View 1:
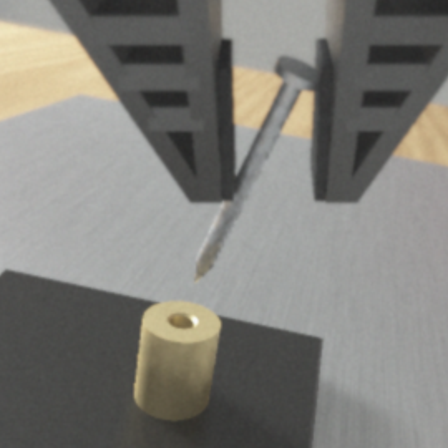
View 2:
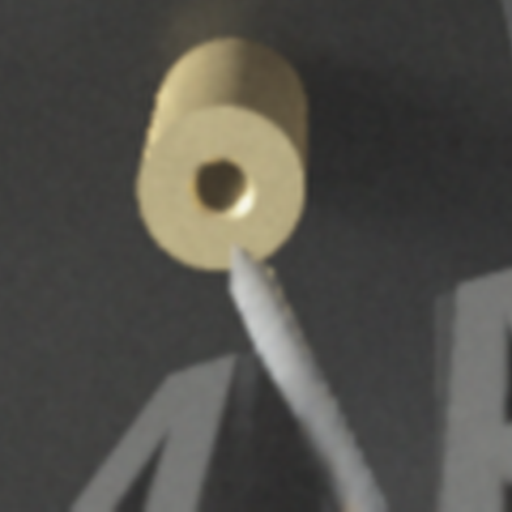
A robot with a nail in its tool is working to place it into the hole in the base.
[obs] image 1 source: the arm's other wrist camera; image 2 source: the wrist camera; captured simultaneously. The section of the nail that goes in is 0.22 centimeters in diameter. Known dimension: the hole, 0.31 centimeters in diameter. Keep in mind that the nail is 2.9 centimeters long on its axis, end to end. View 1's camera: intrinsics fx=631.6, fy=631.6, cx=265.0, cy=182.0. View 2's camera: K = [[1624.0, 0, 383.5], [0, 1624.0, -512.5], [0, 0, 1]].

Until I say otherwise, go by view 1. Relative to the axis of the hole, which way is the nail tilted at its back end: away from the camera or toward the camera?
Toward
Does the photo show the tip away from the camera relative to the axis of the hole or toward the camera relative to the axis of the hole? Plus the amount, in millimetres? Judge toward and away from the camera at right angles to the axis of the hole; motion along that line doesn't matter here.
1 mm toward
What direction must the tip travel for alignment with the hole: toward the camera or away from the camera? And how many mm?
1 mm away
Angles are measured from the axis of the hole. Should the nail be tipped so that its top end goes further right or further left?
left
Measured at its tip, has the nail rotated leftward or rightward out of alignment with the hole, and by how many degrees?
Leftward, 14.0°
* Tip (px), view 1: (195, 282)
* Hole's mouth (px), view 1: (182, 320)
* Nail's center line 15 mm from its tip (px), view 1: (244, 182)
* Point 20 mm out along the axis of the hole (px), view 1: (203, 163)
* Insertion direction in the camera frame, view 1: [-0.16, 0.94, 0.30]
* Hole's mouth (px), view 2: (221, 188)
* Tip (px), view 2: (236, 246)
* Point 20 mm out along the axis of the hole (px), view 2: (191, 390)
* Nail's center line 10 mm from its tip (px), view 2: (292, 367)
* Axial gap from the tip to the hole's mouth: 6 mm
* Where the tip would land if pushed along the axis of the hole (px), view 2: (242, 196)
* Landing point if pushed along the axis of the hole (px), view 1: (188, 325)
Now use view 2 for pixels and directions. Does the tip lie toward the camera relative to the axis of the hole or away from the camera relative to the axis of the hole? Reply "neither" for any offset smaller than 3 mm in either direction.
neither
